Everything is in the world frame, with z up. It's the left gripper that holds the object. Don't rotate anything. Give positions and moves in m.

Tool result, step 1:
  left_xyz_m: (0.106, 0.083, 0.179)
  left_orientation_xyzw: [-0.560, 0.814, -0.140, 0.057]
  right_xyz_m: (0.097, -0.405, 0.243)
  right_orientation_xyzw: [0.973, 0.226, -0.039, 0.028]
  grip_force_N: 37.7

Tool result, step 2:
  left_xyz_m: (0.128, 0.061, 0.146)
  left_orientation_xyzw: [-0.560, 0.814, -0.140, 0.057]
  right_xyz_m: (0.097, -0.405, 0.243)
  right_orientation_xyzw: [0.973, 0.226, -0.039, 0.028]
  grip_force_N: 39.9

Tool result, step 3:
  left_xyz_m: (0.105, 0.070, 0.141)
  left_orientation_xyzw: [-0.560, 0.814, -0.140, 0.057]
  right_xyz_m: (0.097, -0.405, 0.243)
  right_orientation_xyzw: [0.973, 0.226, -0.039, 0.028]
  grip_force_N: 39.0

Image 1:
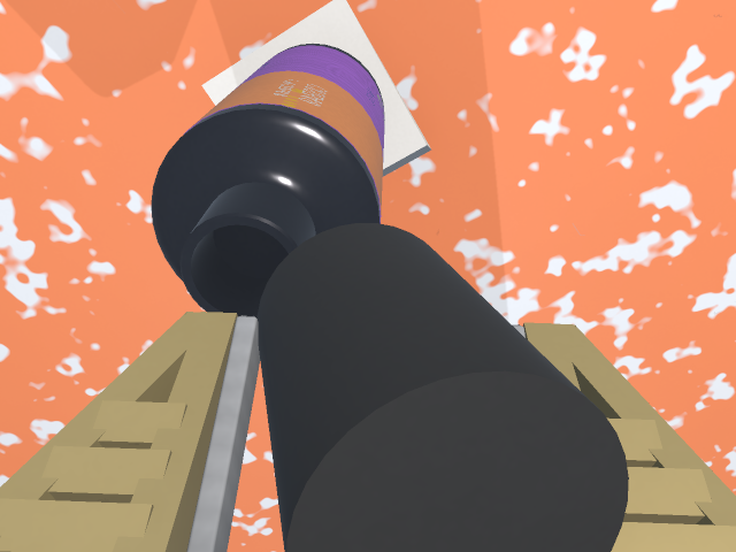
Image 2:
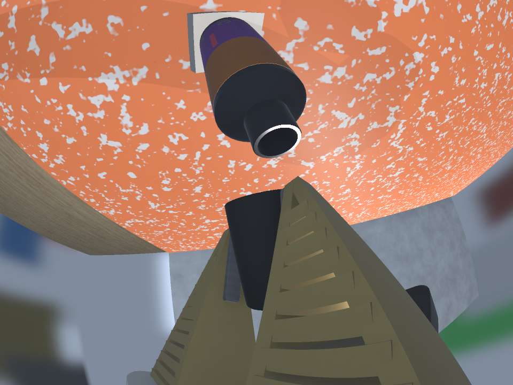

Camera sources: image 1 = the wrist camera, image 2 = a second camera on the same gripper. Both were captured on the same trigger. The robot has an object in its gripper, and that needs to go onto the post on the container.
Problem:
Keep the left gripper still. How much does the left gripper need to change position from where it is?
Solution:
(0.000, 0.000, 0.000)
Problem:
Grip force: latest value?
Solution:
39.0 N
